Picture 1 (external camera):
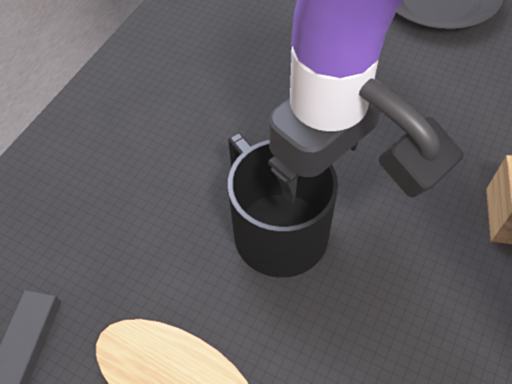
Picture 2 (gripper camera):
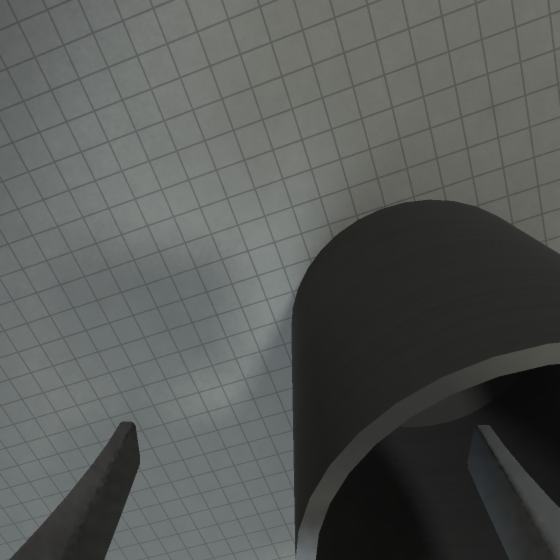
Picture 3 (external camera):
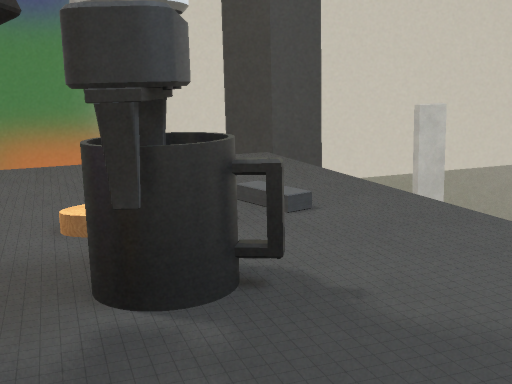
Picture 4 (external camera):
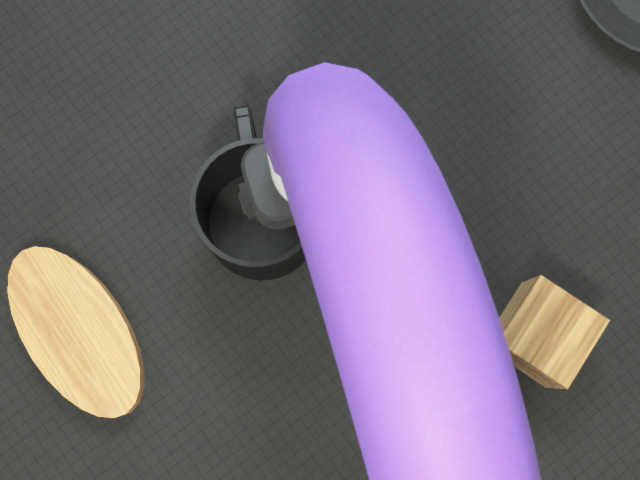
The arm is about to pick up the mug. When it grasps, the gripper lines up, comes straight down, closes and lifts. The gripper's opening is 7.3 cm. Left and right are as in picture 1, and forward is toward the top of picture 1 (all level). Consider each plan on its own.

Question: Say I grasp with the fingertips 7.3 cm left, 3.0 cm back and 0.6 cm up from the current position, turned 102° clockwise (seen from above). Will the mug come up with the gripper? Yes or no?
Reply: No

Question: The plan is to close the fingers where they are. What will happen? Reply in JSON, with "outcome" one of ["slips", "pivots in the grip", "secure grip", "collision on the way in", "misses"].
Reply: {"outcome": "secure grip"}
